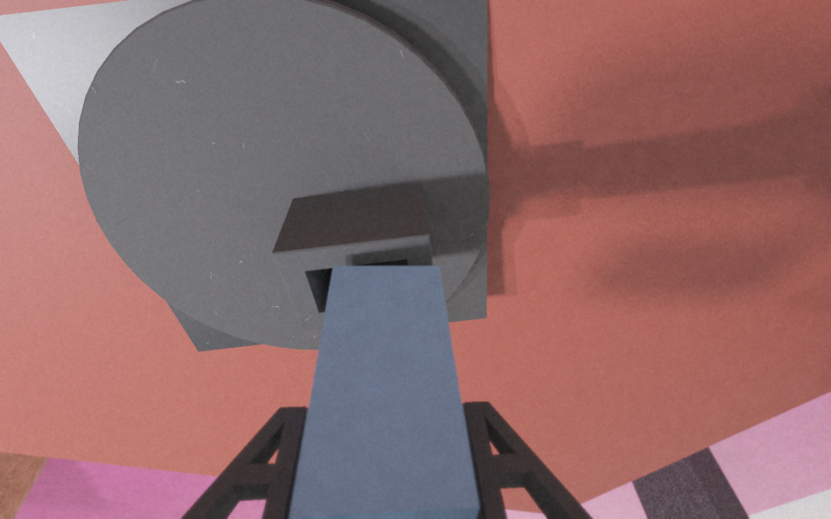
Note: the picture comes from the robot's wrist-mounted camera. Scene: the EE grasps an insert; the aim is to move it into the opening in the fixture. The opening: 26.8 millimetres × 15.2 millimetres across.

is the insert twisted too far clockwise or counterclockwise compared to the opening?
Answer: clockwise
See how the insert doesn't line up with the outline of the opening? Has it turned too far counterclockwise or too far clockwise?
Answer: clockwise
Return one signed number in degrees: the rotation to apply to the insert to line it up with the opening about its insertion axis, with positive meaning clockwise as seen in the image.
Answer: -8.5
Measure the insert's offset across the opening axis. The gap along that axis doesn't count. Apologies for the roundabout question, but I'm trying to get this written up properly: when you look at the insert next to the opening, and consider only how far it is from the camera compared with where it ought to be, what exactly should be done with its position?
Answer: Move it farther from the camera
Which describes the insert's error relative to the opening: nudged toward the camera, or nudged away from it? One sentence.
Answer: It's nudged toward the camera.
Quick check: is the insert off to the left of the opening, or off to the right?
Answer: It's off to the right.
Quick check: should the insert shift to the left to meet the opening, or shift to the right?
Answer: It should shift to the left.
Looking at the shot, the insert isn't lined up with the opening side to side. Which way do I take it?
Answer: Left
